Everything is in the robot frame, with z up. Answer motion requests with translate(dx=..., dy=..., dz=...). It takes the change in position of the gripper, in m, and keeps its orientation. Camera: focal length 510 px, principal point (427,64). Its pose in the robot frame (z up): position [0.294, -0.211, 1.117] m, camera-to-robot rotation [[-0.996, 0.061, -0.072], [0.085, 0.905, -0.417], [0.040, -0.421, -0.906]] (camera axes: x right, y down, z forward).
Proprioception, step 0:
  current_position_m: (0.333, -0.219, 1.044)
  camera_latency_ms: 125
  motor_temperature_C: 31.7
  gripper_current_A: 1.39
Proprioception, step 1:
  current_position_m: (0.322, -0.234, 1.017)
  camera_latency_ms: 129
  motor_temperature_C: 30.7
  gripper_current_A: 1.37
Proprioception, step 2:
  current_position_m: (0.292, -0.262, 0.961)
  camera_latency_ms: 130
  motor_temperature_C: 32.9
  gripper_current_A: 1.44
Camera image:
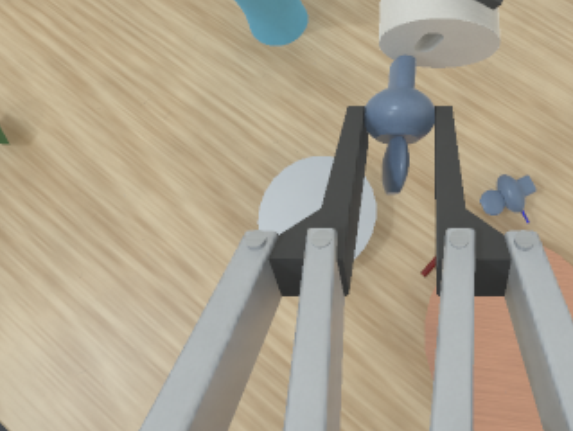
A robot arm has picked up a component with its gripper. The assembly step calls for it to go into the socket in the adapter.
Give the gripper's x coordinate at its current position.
0.292 m

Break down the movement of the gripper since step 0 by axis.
(-0.041, -0.043, -0.083)
